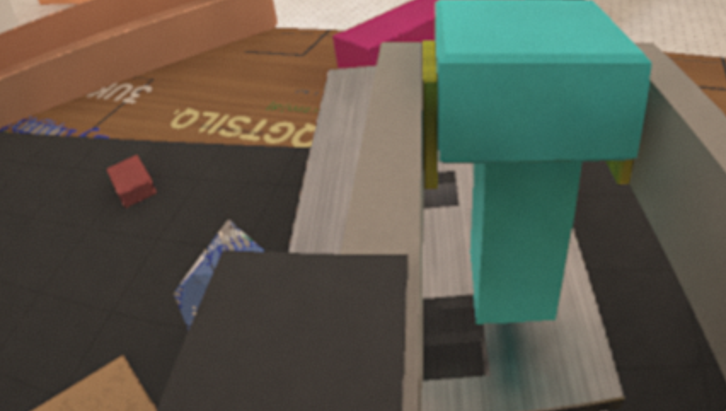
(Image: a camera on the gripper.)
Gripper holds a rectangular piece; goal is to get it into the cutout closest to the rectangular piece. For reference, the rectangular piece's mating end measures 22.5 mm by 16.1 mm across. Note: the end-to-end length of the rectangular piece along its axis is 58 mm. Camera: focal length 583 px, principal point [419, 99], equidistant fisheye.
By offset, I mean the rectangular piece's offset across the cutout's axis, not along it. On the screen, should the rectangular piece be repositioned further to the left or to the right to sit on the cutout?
It should be repositioned further to the left.
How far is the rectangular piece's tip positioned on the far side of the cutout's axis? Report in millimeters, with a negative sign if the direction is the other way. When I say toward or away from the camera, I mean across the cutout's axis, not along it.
6
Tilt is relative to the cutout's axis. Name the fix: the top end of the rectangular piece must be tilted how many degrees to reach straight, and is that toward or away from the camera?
6 degrees toward the camera
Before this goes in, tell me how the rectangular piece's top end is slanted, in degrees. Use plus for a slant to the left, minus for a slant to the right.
-4°
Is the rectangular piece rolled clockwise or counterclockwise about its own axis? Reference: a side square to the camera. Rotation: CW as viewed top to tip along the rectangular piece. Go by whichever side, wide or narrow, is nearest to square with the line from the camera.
Counterclockwise
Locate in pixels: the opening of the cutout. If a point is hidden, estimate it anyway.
[447, 335]
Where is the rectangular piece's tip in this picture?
[510, 284]
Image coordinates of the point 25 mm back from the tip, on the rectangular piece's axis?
[519, 188]
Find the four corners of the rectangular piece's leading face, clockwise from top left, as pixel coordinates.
[469, 252], [538, 250], [555, 320], [476, 323]
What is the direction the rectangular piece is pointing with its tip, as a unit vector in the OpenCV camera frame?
[0.01, 0.91, 0.42]
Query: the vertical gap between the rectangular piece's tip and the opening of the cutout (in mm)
10 mm
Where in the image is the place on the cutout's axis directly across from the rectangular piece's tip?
[444, 308]
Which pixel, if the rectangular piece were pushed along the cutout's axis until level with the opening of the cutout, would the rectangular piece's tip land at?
[509, 312]
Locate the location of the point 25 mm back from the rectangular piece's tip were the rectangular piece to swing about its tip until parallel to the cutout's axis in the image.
[512, 197]
